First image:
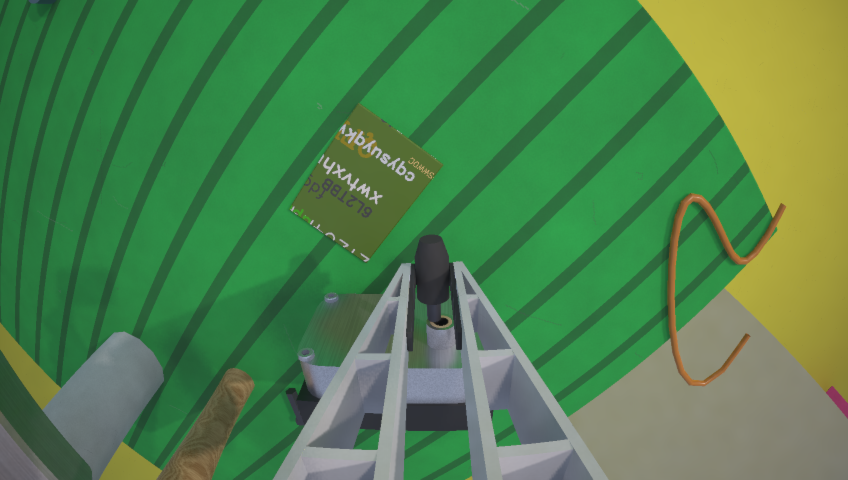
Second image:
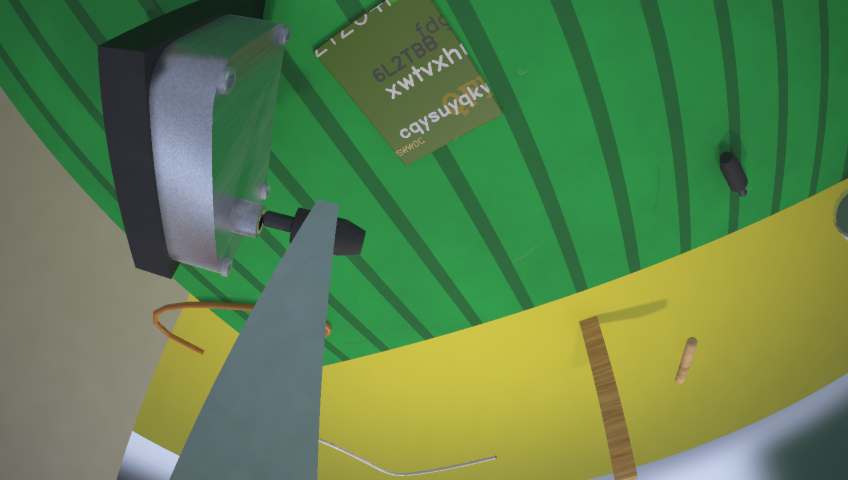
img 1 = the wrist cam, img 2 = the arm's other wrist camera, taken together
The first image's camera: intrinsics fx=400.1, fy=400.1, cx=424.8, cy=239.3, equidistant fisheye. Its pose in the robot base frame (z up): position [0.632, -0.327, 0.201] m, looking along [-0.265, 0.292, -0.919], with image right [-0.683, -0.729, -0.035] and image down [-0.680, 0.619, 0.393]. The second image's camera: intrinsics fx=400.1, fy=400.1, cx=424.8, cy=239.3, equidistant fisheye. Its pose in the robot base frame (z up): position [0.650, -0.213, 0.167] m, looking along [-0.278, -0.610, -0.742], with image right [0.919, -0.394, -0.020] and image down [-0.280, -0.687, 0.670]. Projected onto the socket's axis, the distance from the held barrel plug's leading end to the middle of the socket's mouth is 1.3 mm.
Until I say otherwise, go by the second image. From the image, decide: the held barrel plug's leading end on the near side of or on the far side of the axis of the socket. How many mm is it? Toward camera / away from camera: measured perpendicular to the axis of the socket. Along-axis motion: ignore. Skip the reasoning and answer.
near side, 2.0 mm

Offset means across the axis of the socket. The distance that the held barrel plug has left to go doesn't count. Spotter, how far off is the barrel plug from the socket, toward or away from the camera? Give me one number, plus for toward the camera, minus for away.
+2.0 mm

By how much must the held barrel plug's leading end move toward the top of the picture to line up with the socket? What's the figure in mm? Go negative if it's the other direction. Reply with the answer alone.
-1.7
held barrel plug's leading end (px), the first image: (434, 319)
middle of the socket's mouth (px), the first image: (441, 321)
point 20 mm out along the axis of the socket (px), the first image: (440, 277)
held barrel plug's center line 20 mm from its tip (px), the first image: (432, 275)
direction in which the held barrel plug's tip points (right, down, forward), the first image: [0.05, 0.91, 0.40]
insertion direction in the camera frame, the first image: [0.03, 0.92, 0.39]
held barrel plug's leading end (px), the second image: (264, 217)
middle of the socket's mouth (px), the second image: (260, 221)
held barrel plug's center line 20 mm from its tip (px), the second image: (320, 231)
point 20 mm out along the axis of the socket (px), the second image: (316, 236)
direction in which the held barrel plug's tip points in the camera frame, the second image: [-0.95, -0.24, -0.18]
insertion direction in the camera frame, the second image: [-0.95, -0.24, -0.19]
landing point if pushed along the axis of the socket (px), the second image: (260, 216)
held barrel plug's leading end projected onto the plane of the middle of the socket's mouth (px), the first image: (434, 322)
